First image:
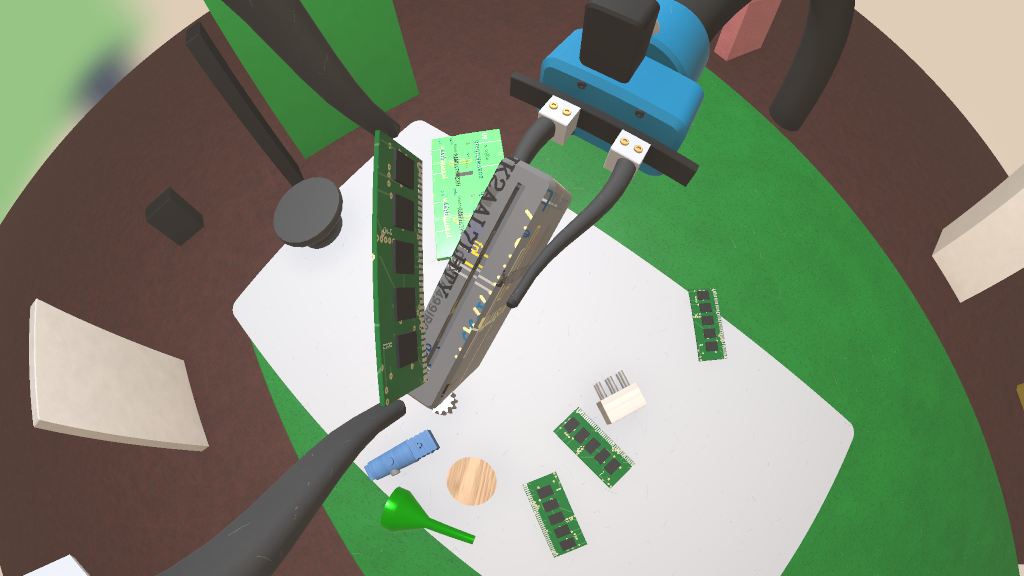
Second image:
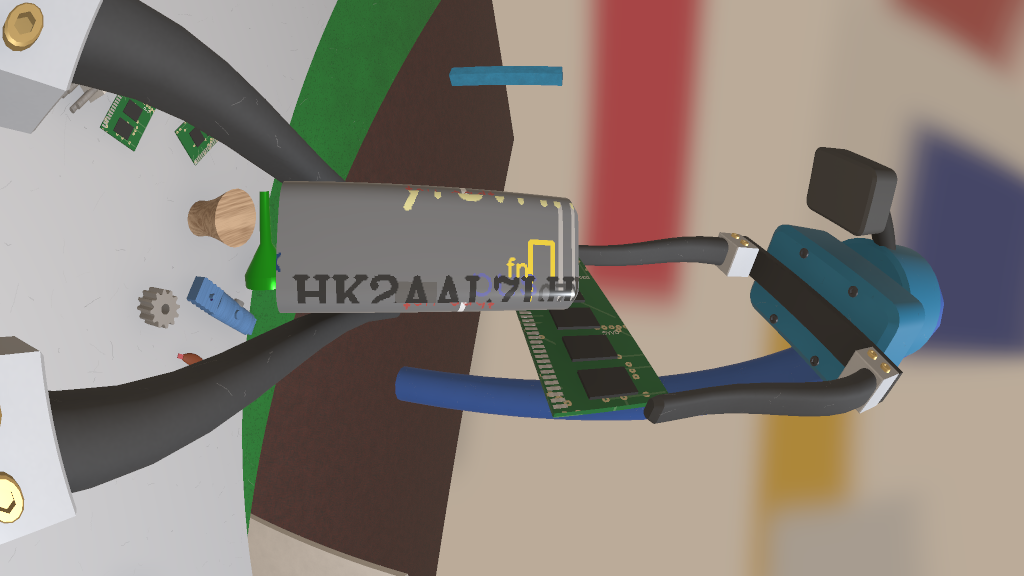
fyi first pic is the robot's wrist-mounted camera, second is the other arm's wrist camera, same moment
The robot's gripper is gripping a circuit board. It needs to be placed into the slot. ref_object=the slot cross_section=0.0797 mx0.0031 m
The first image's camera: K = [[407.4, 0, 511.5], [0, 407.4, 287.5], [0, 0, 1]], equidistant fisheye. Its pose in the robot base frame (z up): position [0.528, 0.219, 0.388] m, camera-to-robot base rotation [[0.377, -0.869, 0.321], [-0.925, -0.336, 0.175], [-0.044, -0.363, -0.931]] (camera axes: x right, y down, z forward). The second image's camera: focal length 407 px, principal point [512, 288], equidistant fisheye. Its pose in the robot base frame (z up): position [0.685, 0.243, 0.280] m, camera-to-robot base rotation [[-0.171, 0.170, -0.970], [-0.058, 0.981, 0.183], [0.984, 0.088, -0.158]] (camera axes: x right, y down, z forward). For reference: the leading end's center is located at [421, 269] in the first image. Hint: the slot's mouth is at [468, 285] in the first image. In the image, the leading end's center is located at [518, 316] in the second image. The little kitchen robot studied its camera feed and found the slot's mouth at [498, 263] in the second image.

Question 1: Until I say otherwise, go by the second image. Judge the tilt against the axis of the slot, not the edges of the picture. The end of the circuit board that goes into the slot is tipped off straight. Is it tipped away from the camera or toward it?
away

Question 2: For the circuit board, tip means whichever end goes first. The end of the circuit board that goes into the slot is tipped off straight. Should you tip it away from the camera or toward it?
toward

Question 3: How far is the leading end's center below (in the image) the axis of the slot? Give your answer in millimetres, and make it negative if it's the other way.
15.7

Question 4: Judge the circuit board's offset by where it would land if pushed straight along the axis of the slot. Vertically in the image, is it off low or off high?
Low

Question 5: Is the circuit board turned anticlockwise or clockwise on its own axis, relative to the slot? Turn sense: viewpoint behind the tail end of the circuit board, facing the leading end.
Anticlockwise

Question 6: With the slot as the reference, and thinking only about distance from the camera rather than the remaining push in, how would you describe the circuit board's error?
Further from the camera than the target

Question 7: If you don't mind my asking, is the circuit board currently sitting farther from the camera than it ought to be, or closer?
farther

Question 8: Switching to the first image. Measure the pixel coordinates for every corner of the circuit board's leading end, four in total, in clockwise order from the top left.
[418, 166], [422, 165], [427, 376], [423, 376]

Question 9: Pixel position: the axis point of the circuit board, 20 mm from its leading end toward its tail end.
[395, 267]

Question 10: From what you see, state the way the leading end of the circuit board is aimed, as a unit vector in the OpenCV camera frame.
[0.17, -0.01, 0.98]

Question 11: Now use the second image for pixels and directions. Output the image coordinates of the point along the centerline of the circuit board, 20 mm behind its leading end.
[579, 315]

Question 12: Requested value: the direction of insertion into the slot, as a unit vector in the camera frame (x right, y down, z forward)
[-0.93, 0.00, -0.37]

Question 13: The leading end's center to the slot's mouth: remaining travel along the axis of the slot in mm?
7.3 mm

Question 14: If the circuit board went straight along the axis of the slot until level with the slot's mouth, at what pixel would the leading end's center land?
[495, 317]

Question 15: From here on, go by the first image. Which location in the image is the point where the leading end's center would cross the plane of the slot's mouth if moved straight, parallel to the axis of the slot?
[430, 267]

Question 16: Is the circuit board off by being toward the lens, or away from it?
Away from the lens, 12.5 mm.
